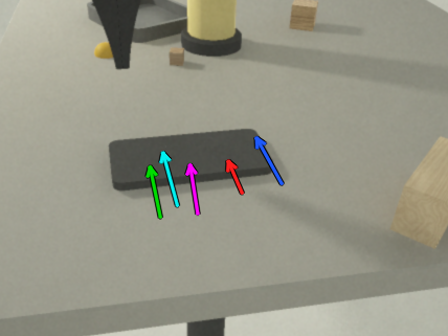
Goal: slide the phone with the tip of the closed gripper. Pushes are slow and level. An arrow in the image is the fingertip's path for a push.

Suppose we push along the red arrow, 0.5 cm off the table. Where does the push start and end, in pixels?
From (242, 192) to (228, 161)

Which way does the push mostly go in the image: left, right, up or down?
up

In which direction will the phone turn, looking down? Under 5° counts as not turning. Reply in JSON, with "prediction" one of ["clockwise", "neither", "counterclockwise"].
{"prediction": "counterclockwise"}
